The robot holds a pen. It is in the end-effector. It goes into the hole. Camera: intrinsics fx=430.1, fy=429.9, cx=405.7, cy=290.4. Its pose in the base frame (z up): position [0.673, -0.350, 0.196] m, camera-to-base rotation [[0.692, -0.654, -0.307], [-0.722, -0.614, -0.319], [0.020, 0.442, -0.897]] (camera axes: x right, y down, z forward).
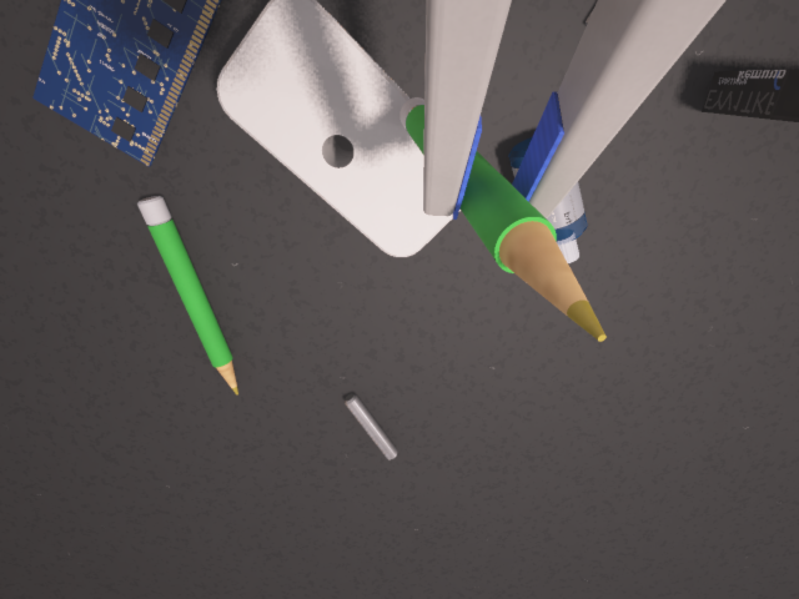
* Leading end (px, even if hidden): [415, 114]
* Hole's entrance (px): [338, 151]
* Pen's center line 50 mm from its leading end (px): [458, 165]
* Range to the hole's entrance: 15.8 cm
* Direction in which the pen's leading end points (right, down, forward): [-0.19, -0.57, 0.80]
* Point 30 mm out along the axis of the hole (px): [325, 167]
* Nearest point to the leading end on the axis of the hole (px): [337, 152]
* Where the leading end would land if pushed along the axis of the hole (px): [414, 113]
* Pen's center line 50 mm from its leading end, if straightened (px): [423, 130]
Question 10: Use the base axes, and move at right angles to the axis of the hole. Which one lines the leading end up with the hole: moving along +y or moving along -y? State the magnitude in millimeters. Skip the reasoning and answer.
+y, 10.7 mm
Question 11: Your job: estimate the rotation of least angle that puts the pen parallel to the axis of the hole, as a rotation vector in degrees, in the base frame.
[-13, 0, 0]
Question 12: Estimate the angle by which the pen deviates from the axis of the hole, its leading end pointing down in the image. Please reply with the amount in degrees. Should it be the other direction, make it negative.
-9
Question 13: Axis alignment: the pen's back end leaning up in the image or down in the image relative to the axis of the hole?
Down
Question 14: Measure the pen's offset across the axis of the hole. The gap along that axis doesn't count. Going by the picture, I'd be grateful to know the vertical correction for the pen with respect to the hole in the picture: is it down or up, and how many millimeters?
Down, 12.2 mm
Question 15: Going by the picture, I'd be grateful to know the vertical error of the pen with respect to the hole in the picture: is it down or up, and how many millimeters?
Up, 12.2 mm
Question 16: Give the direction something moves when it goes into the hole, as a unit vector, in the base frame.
[0.00, 0.00, -1.00]
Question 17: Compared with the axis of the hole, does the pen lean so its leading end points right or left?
Left
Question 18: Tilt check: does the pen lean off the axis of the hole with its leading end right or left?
Left
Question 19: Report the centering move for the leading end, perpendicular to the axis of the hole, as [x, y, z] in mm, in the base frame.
[-27.1, 10.7, 0.0]
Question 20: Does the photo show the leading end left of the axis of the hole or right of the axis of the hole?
Right
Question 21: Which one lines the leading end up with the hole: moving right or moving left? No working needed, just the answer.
Left
